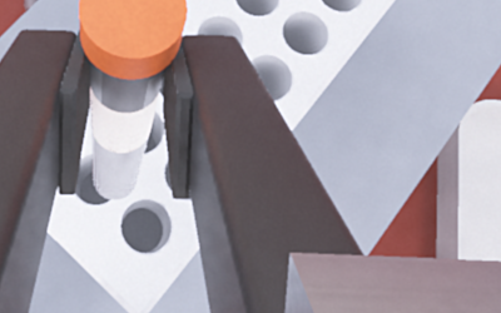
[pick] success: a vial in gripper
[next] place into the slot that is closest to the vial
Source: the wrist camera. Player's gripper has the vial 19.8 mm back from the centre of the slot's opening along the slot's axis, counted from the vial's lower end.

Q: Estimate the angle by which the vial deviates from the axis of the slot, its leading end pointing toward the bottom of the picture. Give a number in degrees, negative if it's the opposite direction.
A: 7

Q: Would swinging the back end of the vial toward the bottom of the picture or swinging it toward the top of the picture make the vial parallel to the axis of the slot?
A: Down

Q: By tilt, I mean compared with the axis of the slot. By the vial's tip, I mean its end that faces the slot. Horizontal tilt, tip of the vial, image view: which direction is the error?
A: Left

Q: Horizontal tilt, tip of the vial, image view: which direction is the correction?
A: Right

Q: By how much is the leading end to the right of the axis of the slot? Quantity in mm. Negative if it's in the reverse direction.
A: 5.5

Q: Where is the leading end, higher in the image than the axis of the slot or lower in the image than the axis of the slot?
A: Lower

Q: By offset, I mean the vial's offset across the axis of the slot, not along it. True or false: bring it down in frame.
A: False
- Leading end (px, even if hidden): x=115, y=177
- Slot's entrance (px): x=96, y=178
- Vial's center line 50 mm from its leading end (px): x=121, y=118
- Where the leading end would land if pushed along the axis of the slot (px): x=115, y=185
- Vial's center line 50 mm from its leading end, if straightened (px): x=112, y=149
